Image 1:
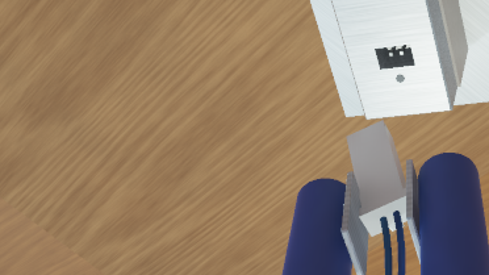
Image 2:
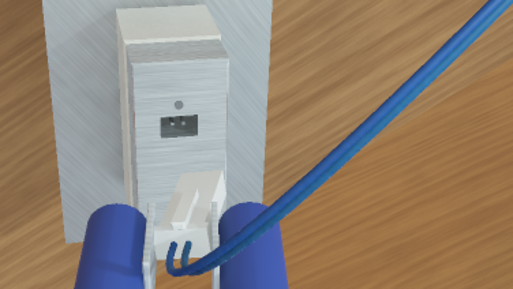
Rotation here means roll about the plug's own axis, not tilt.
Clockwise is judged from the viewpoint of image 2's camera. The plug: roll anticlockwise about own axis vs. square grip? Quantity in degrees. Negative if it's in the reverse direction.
+8

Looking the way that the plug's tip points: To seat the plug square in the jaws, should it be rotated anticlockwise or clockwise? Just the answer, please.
clockwise

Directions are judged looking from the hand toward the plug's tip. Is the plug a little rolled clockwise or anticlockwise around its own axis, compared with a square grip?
anticlockwise

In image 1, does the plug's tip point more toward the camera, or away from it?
away
